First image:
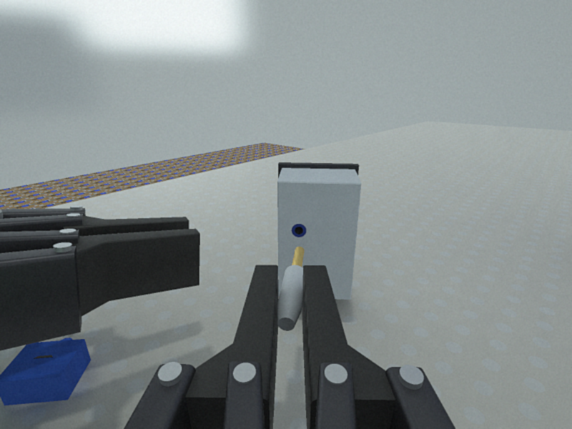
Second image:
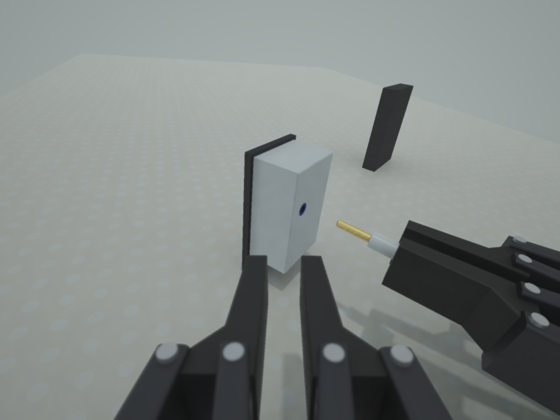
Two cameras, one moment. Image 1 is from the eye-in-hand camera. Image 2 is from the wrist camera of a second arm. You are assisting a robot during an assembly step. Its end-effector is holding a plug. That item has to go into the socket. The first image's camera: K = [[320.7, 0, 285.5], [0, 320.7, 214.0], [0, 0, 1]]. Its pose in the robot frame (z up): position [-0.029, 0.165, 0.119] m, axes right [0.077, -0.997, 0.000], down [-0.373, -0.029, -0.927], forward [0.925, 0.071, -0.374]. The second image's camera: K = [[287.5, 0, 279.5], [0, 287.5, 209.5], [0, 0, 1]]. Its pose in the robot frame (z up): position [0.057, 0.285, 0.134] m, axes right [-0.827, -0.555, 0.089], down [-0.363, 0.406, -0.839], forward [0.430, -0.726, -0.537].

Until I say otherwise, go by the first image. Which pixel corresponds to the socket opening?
(298, 230)
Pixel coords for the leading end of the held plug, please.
(299, 249)
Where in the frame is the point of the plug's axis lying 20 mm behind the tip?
(294, 277)
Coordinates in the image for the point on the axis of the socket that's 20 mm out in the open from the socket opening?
(297, 250)
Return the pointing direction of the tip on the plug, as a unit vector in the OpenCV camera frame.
[0.13, -0.41, 0.90]
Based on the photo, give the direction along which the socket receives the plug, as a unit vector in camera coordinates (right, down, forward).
[0.08, -0.37, 0.92]
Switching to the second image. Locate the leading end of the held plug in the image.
(337, 222)
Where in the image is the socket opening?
(302, 209)
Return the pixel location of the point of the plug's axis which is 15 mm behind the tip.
(365, 236)
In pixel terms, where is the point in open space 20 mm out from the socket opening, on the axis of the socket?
(337, 223)
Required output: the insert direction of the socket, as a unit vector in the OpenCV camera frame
[-0.83, -0.36, 0.43]
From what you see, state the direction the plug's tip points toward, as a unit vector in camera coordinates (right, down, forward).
[-0.79, -0.42, 0.45]
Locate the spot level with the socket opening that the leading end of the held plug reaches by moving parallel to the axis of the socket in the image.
(303, 208)
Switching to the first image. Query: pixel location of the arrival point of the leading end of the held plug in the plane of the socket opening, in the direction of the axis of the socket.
(301, 230)
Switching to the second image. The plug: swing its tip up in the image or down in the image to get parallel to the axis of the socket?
Down
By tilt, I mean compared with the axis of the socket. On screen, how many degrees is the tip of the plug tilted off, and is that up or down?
4°, up
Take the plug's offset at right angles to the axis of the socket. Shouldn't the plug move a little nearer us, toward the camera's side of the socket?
Yes
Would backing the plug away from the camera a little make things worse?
Yes
